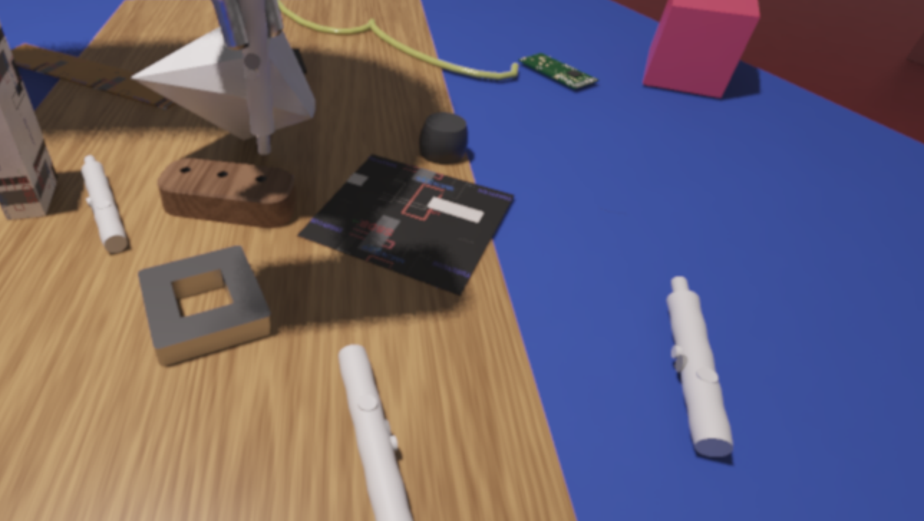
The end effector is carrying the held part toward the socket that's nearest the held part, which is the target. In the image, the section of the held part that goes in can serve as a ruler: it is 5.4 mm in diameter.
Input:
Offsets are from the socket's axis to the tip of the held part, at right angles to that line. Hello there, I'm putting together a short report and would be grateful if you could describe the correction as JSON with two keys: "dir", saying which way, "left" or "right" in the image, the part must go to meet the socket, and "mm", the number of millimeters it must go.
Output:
{"dir": "left", "mm": 3.0}
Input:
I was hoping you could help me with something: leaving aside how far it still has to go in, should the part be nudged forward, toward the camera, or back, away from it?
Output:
back
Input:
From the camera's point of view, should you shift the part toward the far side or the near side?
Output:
The far side
